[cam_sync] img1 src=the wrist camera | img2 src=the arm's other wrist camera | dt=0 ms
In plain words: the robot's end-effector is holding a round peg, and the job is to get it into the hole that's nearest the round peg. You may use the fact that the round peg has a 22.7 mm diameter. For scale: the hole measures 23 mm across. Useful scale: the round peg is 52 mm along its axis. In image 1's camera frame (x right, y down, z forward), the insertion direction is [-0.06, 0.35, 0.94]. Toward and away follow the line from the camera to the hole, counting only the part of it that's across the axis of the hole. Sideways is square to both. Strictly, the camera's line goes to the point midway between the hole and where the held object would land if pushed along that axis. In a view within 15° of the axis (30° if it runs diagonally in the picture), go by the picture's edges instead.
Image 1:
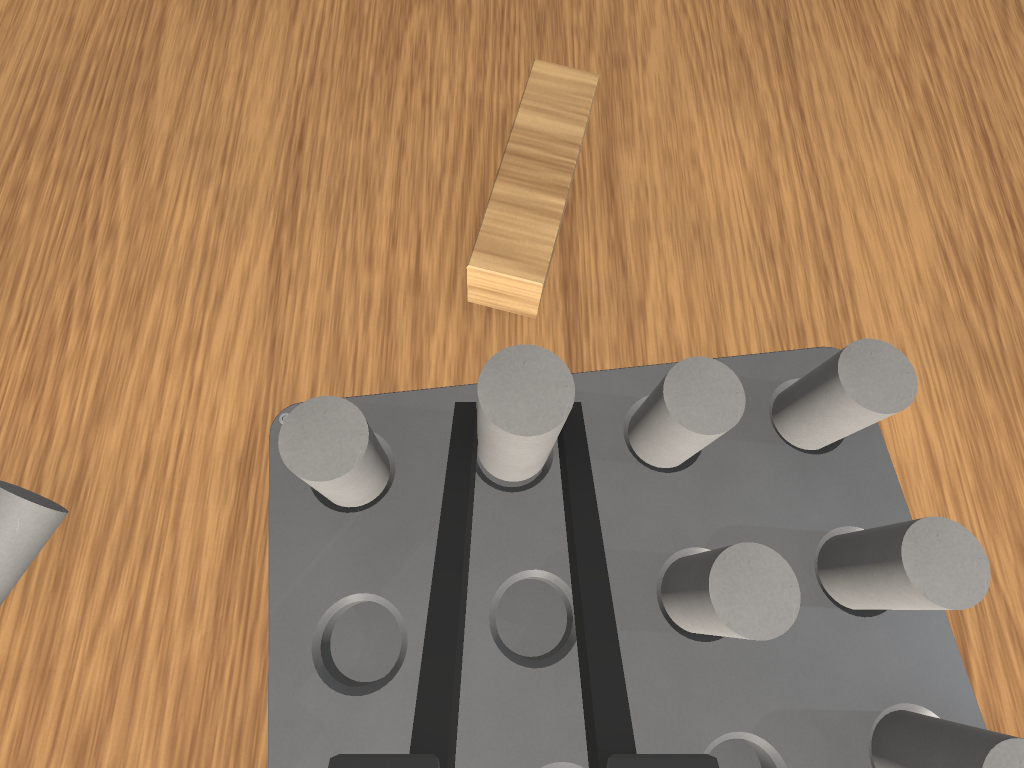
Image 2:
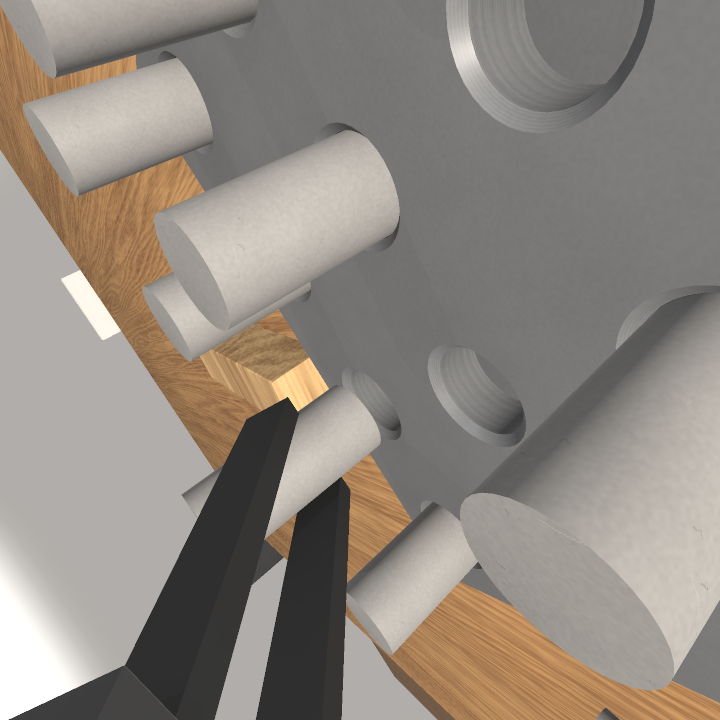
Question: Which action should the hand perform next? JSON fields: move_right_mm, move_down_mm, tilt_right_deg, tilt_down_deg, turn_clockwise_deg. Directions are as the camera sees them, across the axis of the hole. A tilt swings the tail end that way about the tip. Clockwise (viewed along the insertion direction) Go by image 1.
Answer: {"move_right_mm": 0.0, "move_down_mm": -0.1, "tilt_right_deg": 0, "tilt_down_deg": 0, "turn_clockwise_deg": 0}
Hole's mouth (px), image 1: [512, 450]
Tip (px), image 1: [513, 445]
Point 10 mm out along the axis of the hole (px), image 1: [513, 442]
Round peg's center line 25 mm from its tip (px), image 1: [518, 422]
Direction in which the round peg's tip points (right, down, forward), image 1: [-0.06, 0.35, 0.94]
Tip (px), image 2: [355, 416]
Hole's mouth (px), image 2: [370, 404]
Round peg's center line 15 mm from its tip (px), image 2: [316, 445]
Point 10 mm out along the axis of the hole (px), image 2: [346, 423]
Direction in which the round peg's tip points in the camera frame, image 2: [0.74, -0.52, 0.43]
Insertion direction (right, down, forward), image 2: [0.74, -0.52, 0.43]
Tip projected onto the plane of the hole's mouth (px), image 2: [370, 404]
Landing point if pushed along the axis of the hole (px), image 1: [511, 450]
